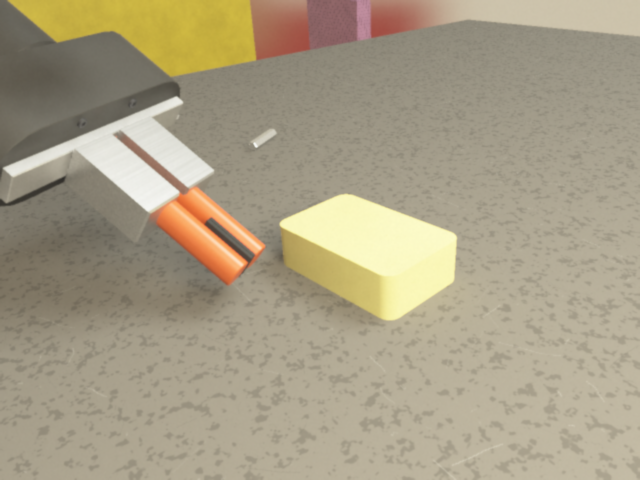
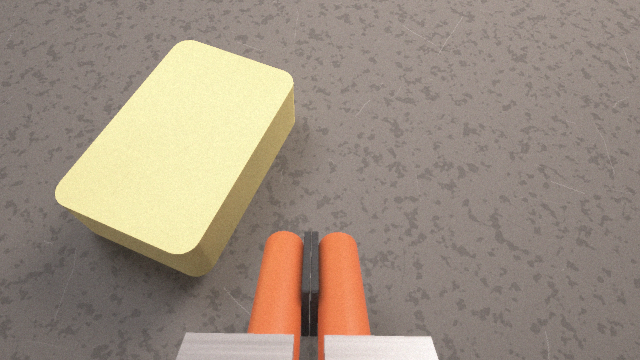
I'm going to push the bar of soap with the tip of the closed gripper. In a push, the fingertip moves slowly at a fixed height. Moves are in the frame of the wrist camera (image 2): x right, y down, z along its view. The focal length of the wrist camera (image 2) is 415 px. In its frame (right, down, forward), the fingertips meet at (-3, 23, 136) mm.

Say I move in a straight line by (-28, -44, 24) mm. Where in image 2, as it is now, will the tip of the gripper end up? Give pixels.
(238, 126)

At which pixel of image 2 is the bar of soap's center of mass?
(192, 149)

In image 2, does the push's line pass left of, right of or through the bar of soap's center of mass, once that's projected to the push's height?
Right of it

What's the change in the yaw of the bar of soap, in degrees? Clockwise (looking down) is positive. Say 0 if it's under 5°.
-15
